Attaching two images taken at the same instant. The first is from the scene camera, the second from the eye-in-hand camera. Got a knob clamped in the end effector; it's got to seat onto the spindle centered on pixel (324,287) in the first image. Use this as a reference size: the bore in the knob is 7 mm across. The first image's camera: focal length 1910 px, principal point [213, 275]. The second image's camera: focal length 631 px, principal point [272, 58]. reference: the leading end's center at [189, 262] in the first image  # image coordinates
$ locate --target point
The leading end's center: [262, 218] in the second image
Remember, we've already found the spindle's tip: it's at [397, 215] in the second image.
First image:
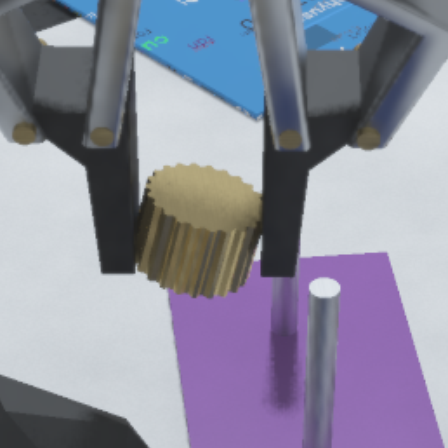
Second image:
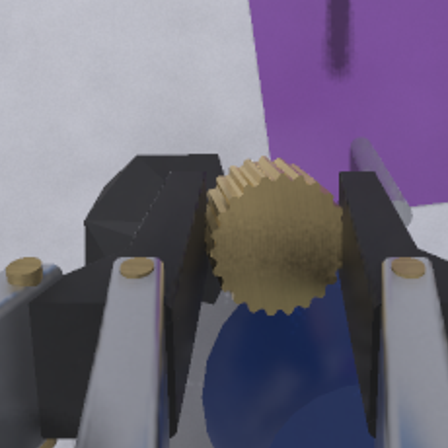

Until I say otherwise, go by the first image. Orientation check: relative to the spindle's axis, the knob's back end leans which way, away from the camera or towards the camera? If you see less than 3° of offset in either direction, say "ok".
away
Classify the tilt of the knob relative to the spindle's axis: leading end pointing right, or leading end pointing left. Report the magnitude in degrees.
13° left
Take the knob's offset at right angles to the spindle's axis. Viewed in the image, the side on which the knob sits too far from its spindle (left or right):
Left
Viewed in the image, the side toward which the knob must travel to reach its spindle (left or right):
Right
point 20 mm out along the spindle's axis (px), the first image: [328, 211]
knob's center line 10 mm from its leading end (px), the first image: [199, 223]
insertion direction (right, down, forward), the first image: [0.00, 0.78, 0.62]
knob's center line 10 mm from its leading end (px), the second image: [273, 233]
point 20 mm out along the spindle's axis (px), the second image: [418, 256]
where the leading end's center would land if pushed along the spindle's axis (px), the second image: [262, 209]
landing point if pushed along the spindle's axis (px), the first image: [189, 281]
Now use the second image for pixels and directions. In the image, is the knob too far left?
Yes
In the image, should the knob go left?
No
